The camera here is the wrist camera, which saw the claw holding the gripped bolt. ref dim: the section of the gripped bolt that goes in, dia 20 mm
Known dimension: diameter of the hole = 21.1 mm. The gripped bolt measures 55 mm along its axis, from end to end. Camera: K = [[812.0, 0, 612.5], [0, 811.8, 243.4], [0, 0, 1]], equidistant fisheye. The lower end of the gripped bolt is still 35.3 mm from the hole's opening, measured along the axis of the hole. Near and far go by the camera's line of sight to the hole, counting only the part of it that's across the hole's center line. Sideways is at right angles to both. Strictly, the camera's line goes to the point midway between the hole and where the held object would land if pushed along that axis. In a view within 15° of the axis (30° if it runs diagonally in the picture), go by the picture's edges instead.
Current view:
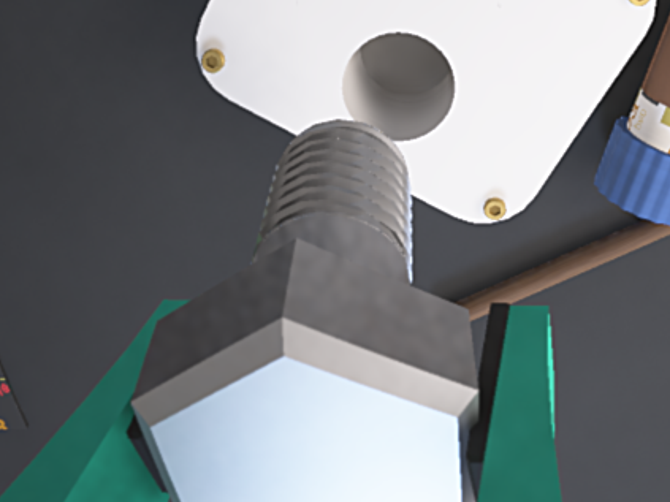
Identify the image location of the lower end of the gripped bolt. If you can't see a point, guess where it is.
(343, 178)
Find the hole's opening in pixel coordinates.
(398, 87)
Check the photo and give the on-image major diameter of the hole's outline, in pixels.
114 px
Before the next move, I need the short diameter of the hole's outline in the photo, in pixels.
109 px
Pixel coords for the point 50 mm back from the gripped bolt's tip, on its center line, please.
(315, 441)
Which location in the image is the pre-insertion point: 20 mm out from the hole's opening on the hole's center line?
(389, 124)
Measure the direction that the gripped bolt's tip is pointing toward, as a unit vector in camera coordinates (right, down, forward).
[-0.21, -0.57, 0.80]
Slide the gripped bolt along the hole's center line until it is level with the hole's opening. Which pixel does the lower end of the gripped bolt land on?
(368, 102)
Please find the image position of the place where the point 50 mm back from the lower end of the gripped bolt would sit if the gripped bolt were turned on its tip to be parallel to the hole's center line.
(281, 396)
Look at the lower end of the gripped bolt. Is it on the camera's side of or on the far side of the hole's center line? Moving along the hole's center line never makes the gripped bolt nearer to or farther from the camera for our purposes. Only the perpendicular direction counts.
far side
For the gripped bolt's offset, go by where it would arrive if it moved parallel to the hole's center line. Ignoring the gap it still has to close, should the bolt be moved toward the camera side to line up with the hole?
Yes
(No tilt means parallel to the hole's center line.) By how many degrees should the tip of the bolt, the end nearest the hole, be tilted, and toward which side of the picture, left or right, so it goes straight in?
5° to the right
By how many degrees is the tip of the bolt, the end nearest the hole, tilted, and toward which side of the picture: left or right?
5° to the left
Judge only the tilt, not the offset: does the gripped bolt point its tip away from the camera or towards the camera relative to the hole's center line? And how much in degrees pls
towards, 6°
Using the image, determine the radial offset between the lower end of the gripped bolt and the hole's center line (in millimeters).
6 mm
